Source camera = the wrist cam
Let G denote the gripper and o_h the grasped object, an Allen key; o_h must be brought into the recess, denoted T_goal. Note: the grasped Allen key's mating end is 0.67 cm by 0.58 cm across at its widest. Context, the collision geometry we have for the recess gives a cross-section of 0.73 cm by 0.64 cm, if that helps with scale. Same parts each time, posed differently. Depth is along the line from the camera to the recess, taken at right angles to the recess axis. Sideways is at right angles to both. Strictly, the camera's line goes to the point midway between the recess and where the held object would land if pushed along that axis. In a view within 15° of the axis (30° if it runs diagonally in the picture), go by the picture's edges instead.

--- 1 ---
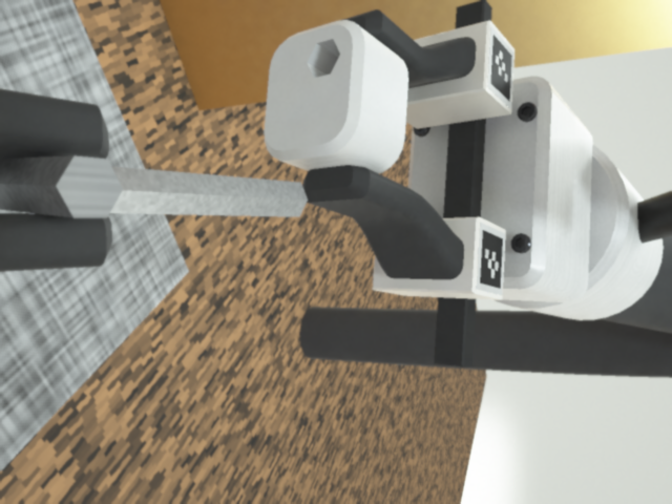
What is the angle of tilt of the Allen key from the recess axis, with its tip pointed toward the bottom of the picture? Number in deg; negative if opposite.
-10

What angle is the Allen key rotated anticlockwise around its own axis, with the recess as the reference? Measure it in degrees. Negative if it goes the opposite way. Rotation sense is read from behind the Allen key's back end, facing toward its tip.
-6

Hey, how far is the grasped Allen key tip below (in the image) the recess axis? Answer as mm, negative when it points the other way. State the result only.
+24
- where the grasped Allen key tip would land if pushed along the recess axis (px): (299, 200)
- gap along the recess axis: 1 mm

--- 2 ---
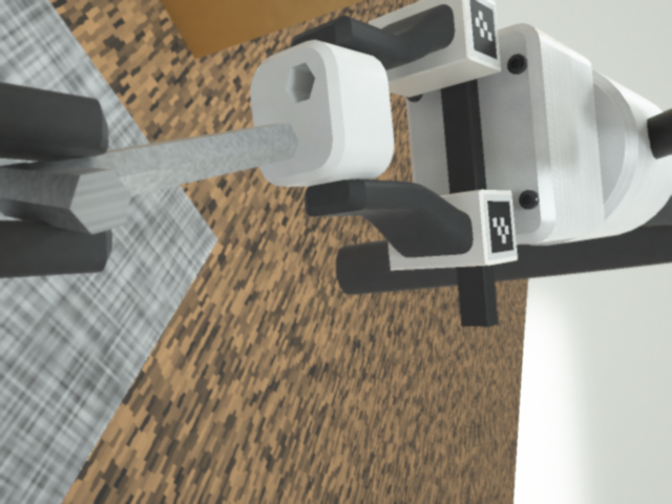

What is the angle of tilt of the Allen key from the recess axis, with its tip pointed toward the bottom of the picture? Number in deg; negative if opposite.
-10

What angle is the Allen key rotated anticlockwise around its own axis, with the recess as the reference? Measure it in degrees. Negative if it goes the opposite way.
-12

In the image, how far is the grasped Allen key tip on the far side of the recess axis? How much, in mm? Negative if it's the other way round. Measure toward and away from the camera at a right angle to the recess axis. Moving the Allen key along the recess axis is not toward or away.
-3

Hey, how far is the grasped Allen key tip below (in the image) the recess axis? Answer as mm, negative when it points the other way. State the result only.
+10
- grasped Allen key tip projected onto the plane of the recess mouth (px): (305, 142)
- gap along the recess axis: 5 mm

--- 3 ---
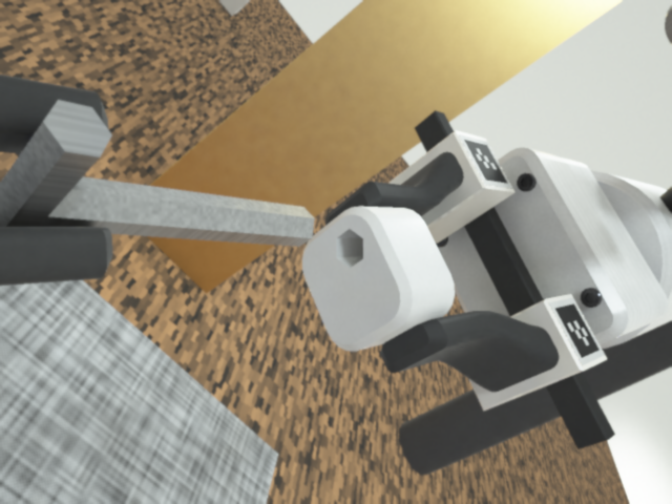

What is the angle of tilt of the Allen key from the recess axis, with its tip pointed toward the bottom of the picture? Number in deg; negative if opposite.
+5

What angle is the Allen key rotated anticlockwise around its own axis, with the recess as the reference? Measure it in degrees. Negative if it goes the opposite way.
-6

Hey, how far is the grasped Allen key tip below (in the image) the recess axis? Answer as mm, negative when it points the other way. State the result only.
-4
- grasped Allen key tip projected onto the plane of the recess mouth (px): (349, 226)
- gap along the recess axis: 12 mm

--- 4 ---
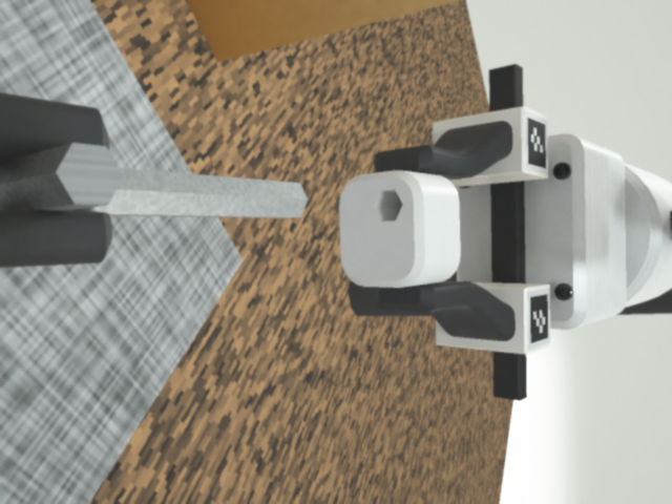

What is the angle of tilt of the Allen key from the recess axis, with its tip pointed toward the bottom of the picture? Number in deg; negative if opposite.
0

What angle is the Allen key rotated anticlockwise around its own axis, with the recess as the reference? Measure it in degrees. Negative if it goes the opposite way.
0

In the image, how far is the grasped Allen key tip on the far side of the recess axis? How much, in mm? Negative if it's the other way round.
0

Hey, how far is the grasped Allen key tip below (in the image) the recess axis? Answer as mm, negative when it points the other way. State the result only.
0
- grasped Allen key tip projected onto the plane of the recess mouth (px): (388, 205)
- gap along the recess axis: 27 mm

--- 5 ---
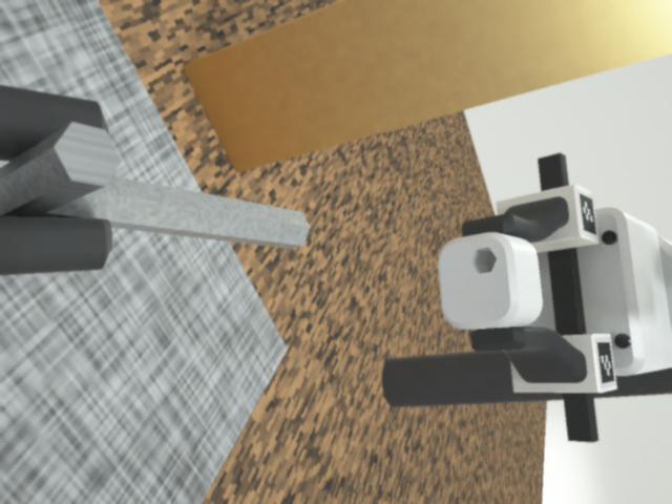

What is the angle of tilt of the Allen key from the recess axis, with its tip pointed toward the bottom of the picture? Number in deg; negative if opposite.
0

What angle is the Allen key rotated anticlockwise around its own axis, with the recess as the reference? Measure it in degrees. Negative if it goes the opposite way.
0

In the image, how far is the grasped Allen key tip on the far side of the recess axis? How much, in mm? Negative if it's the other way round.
0

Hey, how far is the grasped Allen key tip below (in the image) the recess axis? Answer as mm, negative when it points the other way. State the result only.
0
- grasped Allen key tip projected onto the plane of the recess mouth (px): (483, 259)
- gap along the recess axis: 67 mm
